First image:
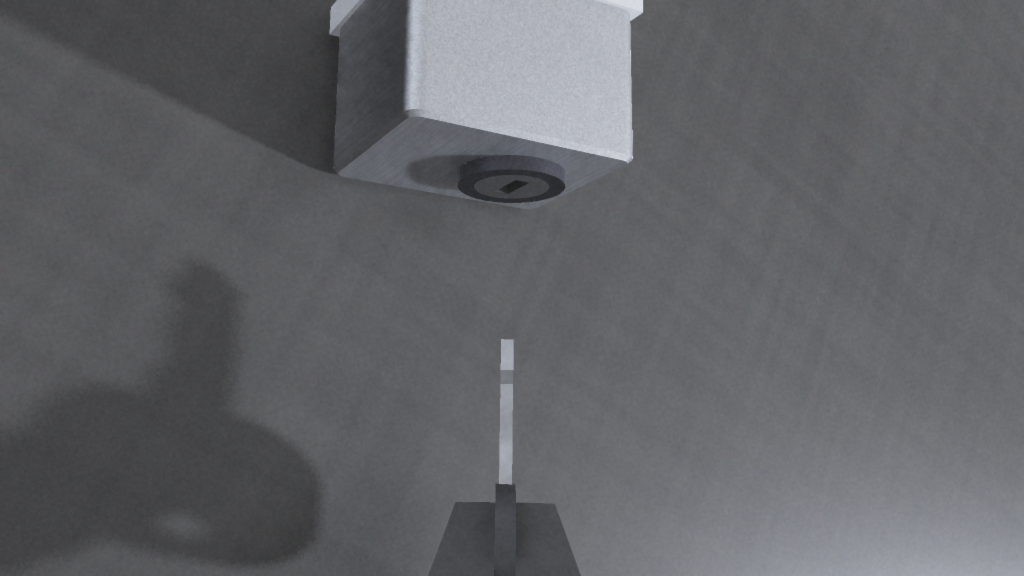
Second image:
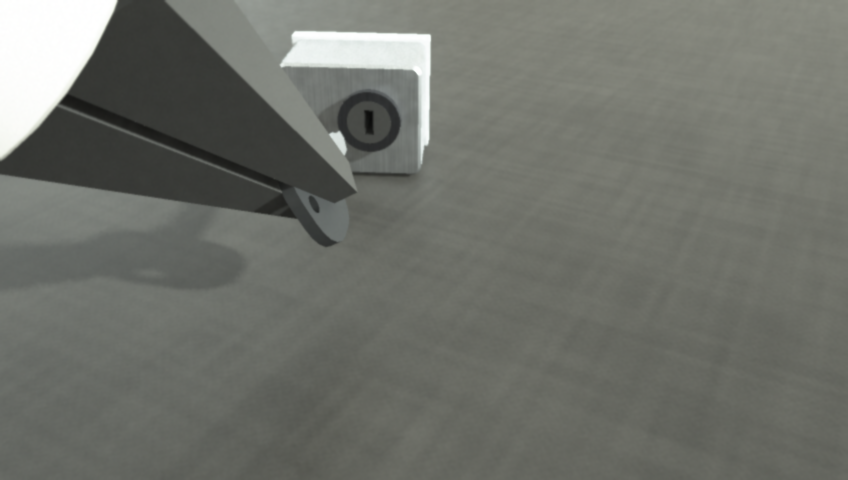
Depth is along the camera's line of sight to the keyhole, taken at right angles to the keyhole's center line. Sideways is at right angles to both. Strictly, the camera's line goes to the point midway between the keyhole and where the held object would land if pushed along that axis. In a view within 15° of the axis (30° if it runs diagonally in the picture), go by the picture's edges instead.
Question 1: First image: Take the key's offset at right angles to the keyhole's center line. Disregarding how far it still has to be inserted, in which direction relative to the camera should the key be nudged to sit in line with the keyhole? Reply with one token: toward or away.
away
